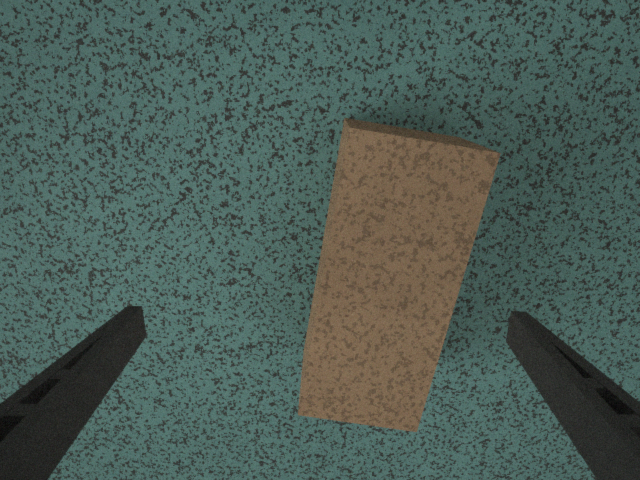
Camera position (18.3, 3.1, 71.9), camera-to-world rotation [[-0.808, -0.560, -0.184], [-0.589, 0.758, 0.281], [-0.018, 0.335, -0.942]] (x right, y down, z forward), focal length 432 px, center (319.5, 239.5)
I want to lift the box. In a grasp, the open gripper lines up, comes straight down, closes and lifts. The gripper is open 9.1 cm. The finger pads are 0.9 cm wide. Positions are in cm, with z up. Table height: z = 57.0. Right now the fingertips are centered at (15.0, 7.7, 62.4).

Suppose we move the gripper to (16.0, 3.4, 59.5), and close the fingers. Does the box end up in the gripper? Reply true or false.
true

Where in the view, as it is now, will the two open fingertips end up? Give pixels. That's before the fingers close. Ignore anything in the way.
(228, 143) and (551, 146)
